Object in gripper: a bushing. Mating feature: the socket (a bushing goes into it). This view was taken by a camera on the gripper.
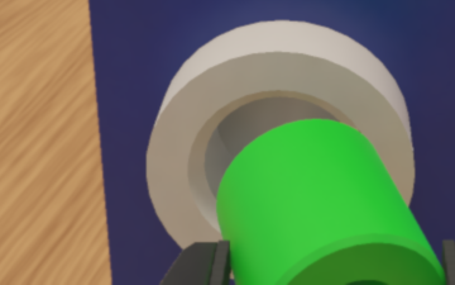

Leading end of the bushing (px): (301, 193)
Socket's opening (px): (280, 174)
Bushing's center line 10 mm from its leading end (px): (324, 249)
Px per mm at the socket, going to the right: 7.6
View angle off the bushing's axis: 40 degrees

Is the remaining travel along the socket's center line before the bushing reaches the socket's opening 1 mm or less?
No
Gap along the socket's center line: 12.3 mm
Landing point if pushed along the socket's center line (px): (305, 139)
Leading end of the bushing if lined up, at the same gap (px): (274, 230)

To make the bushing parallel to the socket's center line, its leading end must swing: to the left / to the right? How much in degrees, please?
Right, 18 degrees

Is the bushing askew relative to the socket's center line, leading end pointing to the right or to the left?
Left

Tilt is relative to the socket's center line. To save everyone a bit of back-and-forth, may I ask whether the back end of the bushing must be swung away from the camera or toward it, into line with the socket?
Toward

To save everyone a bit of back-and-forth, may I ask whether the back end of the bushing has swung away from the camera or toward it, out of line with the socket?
Away

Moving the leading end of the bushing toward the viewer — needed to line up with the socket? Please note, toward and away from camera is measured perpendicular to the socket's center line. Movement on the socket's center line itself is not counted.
No

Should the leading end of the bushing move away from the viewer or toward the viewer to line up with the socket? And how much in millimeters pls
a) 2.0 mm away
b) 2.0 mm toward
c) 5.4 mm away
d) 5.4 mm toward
c

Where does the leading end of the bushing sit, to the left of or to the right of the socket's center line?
Right
